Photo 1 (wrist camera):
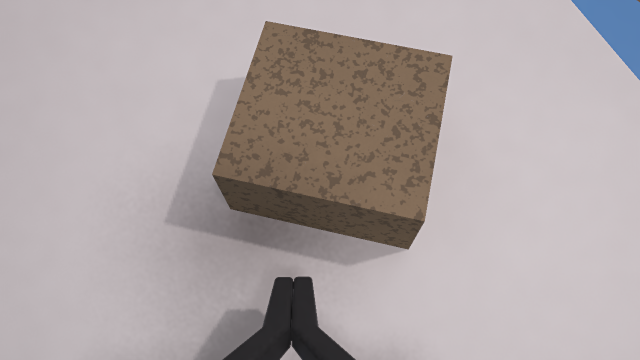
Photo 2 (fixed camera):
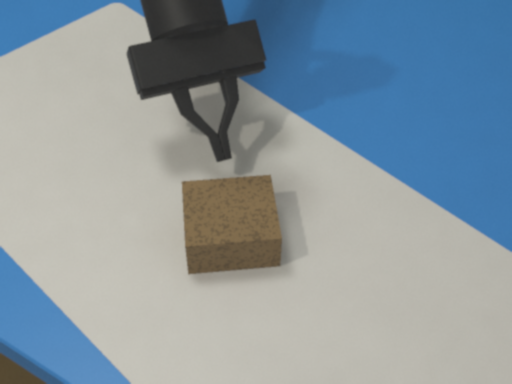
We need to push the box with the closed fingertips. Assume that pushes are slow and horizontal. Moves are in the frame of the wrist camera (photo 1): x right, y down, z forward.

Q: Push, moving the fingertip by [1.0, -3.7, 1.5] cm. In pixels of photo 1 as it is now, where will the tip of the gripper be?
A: [324, 173]

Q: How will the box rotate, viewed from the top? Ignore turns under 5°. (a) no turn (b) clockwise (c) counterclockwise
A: a

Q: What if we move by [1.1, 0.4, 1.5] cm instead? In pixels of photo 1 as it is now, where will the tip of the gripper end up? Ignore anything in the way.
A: [326, 291]

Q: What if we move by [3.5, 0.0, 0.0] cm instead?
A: [402, 288]
